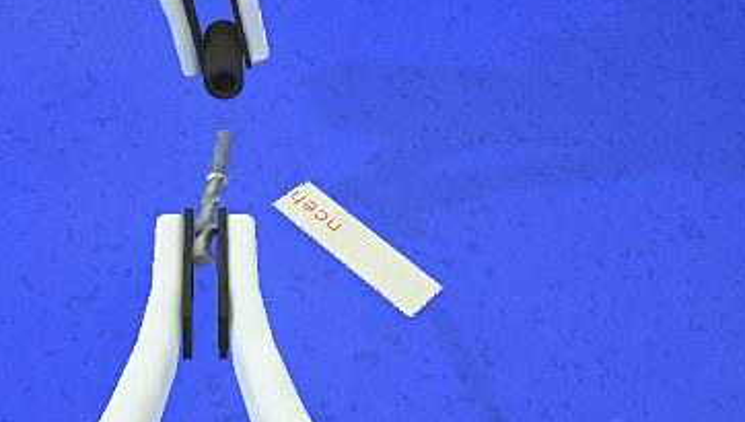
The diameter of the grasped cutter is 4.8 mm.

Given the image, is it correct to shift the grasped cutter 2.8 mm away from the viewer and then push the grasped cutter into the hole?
No. Tilt the grasped cutter's tail end 5° to the right and 17° away from the viewer, pivoting on its leading end. Then make that move, and push it straight in.
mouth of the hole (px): (224, 83)
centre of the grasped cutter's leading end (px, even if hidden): (225, 138)
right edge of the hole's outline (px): (235, 83)
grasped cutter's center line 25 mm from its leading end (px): (217, 180)
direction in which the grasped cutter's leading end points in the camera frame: [0.08, -0.43, 0.90]
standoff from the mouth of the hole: 26.7 mm
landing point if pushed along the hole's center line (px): (223, 74)
